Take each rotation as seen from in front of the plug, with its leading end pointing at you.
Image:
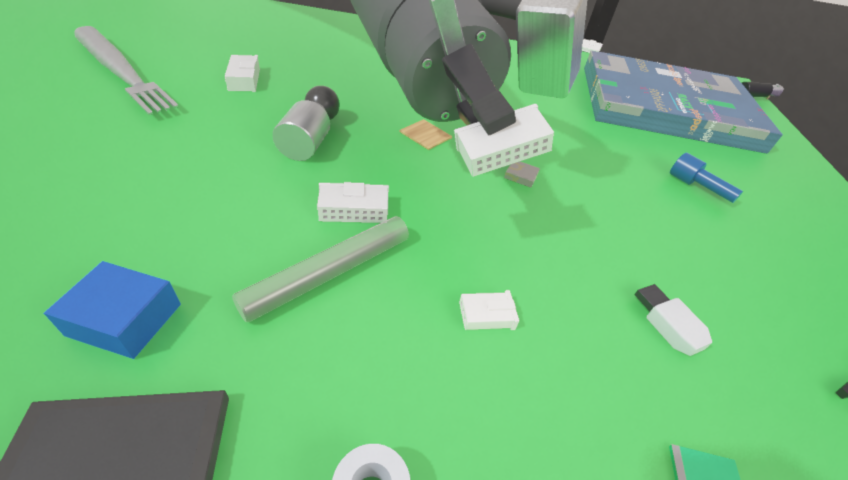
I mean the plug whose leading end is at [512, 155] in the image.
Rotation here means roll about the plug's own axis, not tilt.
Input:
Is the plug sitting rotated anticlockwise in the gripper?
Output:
No

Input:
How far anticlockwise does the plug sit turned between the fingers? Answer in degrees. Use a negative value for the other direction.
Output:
-9
